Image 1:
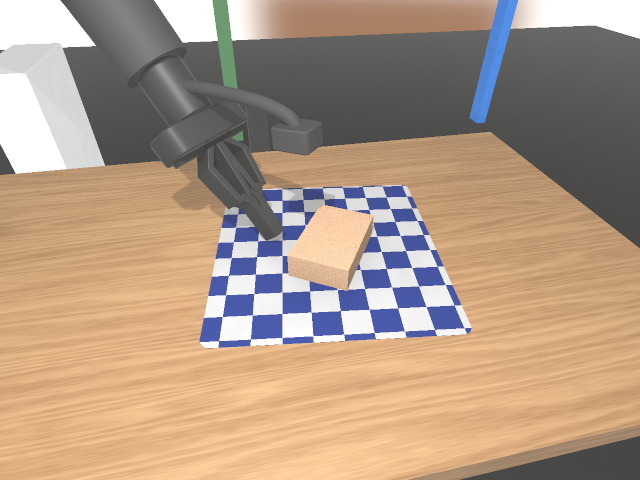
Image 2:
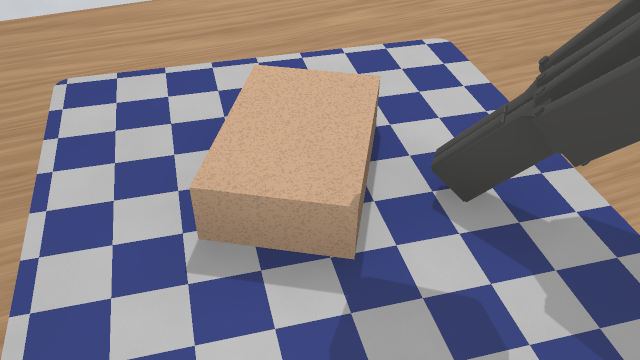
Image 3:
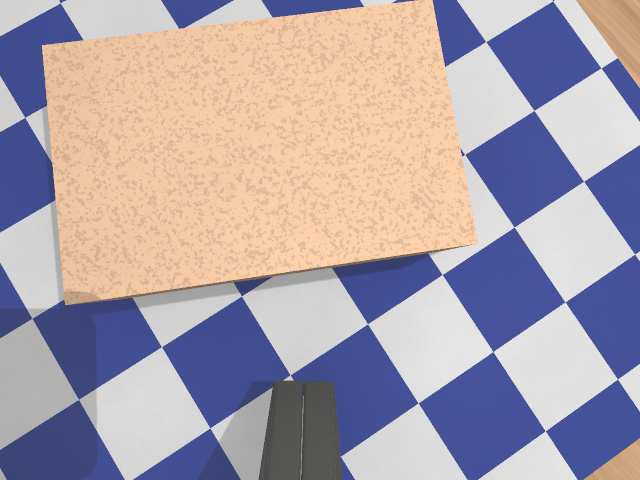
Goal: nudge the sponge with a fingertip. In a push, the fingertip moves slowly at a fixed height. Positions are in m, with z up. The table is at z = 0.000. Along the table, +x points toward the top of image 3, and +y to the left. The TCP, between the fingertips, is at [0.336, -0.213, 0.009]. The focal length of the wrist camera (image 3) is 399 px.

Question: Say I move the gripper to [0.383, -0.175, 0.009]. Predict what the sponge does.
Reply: It slides, and turns clockwise by about 20° (seen from above).
